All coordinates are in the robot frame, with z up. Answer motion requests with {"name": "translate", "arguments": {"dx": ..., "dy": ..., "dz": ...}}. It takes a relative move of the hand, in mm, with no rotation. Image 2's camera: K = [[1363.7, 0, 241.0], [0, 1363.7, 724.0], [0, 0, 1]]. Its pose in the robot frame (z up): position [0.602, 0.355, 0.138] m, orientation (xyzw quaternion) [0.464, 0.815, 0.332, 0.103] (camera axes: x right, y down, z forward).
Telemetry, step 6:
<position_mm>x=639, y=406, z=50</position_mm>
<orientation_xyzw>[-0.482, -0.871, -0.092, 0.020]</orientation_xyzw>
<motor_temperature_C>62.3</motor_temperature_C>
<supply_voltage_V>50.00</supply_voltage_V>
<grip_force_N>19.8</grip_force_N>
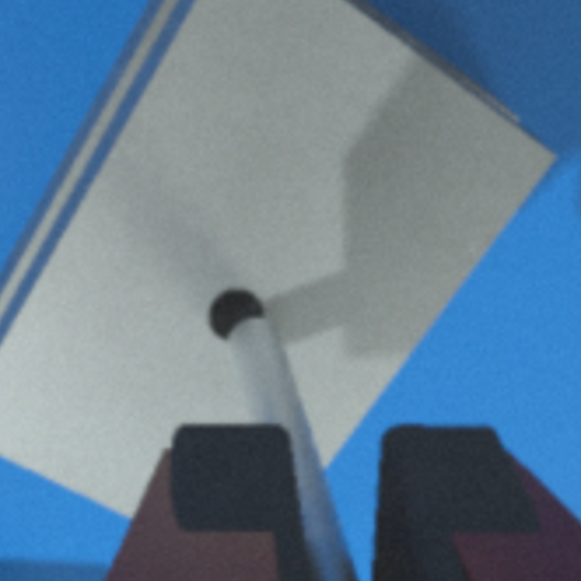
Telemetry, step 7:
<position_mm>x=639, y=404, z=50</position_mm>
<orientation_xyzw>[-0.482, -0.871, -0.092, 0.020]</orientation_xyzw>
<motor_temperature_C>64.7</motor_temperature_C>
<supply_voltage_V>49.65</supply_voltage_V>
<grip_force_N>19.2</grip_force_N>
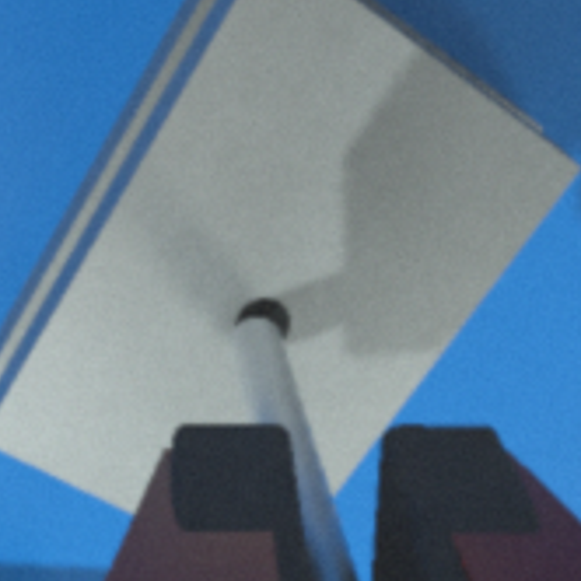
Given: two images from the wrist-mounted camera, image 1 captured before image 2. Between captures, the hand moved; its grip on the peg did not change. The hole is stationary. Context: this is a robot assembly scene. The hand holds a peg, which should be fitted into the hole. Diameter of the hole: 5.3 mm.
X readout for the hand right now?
639
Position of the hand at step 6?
x=639, y=406, z=50
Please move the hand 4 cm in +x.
{"name": "translate", "arguments": {"dx": 40, "dy": 0, "dz": 0}}
